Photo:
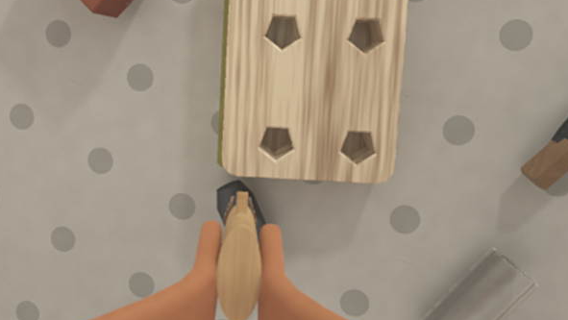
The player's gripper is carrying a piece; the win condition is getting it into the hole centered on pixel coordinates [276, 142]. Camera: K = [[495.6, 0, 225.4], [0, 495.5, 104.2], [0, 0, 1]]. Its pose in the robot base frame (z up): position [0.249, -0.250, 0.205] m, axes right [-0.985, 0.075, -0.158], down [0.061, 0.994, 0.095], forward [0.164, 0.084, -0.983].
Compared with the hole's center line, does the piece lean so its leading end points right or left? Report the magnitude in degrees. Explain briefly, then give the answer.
Leading end at (240, 210)
50 mm back along its center line: (239, 235)
If it were straight, that would be at (237, 271)
The difference has a component of 2.3 px right
At about 3.88 px/mm, that's 2.3 / 3.88 = 0.6 mm
Its rear end leans asin(0.6 / 50) = 1° that way, so its leading end points left
So: 1 deg left
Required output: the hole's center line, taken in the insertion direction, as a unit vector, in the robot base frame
[0.11, -0.01, -0.99]
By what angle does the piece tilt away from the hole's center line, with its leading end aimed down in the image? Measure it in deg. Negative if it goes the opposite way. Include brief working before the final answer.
Leading end at (240, 210)
50 mm back along its center line: (239, 235)
If it were straight, that would be at (237, 271)
The difference has a component of 33.9 px up in the image
At about 3.74 px/mm, that's 33.9 / 3.74 = 9.1 mm
Its rear end leans asin(9.1 / 50) = 10° that way, so its leading end points down in the image
So: 10
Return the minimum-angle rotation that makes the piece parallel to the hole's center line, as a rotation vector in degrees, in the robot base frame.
[-10, 1, -1]
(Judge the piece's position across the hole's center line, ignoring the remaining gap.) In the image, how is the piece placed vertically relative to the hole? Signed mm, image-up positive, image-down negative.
-22.7 mm
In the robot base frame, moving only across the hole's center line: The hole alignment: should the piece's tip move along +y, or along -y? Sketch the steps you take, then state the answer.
Move right ≈ 13.4 mm, along [-0.99, 0.08, -0.11]
Move down in the image ≈ -22.7 mm, along [0.08, 1.00, -0.01]
y: 13.4 × 0.08 + -22.7 × 1.0 = -21.6 mm
So: -y
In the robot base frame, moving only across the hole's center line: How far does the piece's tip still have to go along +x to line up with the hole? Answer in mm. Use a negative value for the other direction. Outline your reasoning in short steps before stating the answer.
Move right ≈ 13.4 mm, along [-0.99, 0.08, -0.11]
Move down in the image ≈ -22.7 mm, along [0.08, 1.00, -0.01]
x: 13.4 × -0.99 + -22.7 × 0.08 = -15.1 mm
So: -15.1
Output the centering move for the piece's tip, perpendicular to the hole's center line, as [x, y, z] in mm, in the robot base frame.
[-15.0, -21.6, -1.4]
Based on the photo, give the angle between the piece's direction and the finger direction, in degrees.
20
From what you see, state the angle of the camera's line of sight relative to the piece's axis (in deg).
7
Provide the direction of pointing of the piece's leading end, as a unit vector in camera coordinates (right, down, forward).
[0.03, 0.08, 1.00]
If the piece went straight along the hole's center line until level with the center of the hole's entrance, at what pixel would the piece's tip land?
(240, 201)
